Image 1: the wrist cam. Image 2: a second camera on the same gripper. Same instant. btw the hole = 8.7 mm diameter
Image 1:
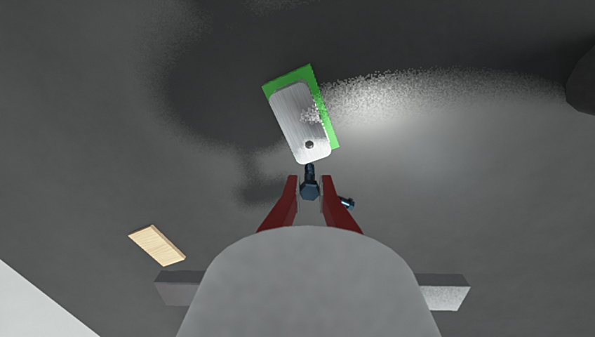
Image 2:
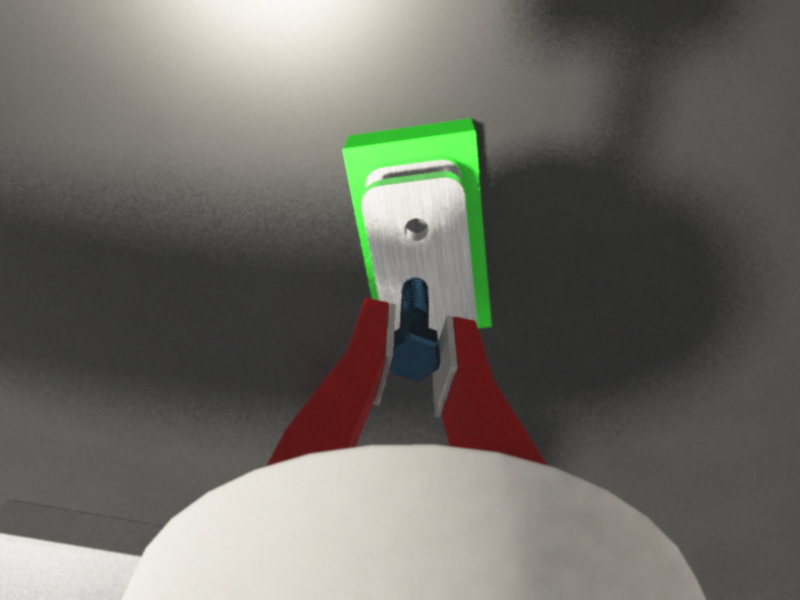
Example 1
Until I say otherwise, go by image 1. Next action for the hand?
It's lined up and straight, so guide it straight in.
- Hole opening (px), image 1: (309, 144)
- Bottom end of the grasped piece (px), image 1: (309, 166)
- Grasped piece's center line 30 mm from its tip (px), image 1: (309, 188)
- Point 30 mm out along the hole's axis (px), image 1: (309, 158)
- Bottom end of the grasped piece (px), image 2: (415, 288)
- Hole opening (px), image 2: (416, 229)
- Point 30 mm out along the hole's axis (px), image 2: (416, 267)
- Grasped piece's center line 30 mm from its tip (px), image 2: (413, 346)
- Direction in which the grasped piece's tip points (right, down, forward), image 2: [0.03, -0.49, 0.87]
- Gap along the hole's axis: 44 mm
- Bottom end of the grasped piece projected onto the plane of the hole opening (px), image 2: (415, 229)
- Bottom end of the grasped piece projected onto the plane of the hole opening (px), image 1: (309, 144)
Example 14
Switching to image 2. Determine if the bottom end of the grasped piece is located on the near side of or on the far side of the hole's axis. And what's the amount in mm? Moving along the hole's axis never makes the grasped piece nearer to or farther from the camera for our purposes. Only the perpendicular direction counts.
0 mm
